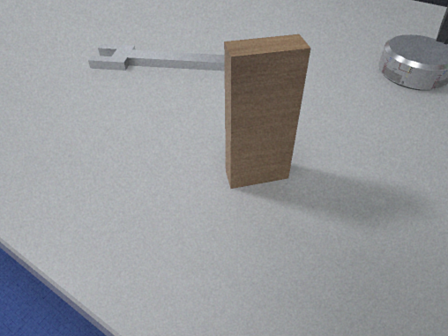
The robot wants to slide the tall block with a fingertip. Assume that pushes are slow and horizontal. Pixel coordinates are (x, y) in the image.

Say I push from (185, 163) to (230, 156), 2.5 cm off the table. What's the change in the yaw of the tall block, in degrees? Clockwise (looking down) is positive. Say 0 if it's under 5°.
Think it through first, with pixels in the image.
In the image, it goes mostly right.
The center of mass is at (261, 120). Projected to the push's height, it's at (258, 155).
The push's line passes through the center of mass.
Pushing right, through the center of mass, slides it with almost no turn.
Answer: 0
